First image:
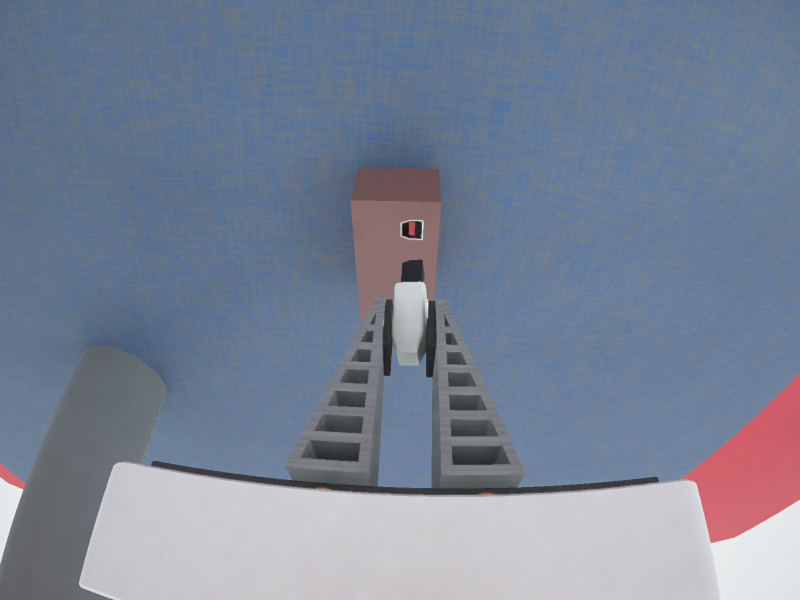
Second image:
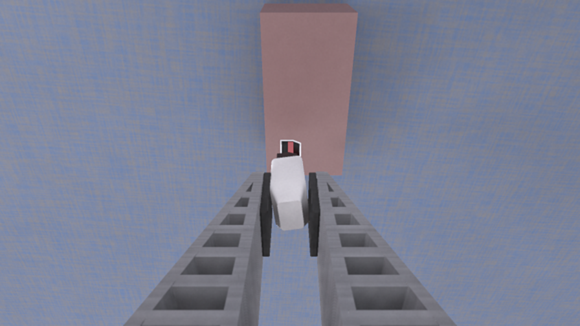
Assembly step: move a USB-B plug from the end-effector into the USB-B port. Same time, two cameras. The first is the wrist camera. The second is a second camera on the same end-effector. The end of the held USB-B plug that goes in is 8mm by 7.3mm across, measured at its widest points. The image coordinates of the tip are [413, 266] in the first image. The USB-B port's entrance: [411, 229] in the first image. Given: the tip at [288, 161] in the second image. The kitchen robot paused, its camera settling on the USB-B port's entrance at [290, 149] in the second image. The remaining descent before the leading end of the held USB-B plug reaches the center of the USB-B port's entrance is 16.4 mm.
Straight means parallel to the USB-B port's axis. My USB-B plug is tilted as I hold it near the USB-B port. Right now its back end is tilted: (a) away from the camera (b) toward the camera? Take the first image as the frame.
a
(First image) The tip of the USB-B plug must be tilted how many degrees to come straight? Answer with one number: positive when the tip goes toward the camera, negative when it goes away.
-9°
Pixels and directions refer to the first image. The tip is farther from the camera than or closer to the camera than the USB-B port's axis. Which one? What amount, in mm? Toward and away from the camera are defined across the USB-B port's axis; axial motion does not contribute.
farther, 4.1 mm
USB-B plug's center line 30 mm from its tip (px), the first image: [409, 339]
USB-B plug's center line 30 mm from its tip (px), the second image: [290, 202]
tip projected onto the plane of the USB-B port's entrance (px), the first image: [414, 238]
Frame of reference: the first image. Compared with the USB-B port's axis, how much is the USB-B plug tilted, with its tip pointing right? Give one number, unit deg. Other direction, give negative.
1
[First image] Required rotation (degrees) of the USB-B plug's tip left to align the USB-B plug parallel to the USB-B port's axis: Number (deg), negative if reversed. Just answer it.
1
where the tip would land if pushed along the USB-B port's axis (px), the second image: [288, 140]
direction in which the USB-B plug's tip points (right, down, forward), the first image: [0.06, -0.81, 0.58]
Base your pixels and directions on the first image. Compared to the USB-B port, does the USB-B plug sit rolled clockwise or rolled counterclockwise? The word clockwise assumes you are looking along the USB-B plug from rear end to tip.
counterclockwise
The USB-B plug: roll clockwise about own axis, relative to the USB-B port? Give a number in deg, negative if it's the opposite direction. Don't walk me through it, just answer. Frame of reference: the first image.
-7
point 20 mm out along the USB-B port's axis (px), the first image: [410, 264]
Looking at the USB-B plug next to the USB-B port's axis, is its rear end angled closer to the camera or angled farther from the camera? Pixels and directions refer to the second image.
closer
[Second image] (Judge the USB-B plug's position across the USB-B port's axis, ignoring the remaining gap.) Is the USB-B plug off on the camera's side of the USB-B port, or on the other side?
the camera's side
